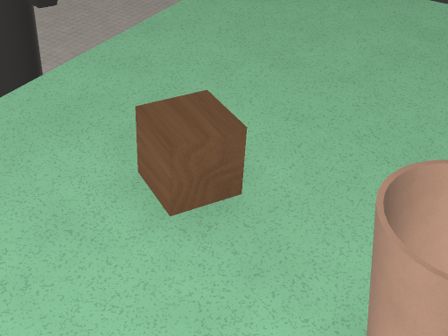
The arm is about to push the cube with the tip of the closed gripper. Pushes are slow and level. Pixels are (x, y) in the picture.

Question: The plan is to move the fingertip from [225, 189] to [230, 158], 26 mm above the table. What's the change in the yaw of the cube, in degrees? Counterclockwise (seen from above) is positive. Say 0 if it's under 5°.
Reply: 32
